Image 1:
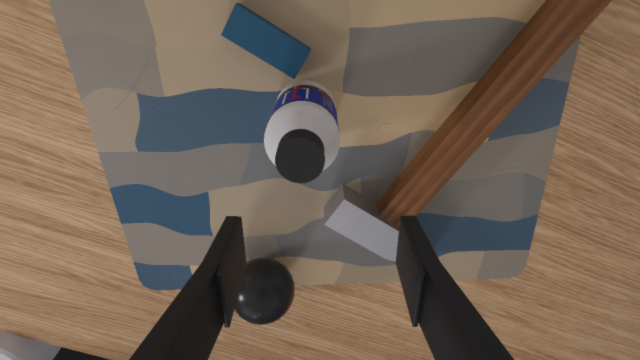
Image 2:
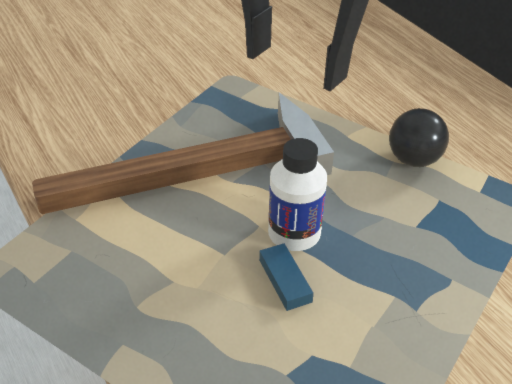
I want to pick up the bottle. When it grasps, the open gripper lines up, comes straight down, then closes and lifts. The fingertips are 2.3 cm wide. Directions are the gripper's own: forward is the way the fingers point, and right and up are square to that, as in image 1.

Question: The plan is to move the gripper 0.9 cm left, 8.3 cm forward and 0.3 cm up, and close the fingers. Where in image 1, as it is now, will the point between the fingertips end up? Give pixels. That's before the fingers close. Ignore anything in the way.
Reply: [304, 153]

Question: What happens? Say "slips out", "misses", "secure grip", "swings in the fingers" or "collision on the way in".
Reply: secure grip
